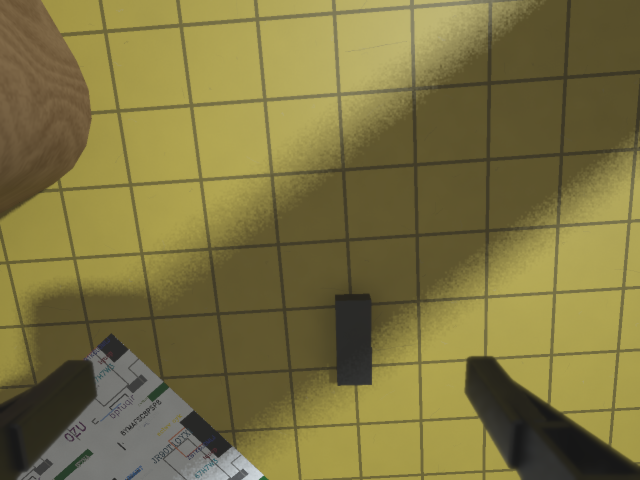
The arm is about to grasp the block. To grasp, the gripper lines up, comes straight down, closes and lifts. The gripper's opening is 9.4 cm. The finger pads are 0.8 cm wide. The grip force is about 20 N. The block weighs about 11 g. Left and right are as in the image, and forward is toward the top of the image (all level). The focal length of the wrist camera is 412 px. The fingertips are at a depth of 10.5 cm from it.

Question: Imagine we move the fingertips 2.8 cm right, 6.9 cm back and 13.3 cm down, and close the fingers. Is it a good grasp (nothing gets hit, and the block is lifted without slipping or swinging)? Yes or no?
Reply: Yes

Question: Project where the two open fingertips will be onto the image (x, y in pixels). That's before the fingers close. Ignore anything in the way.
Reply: (274, 365) and (430, 363)

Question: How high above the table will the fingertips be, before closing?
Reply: 0.5 cm
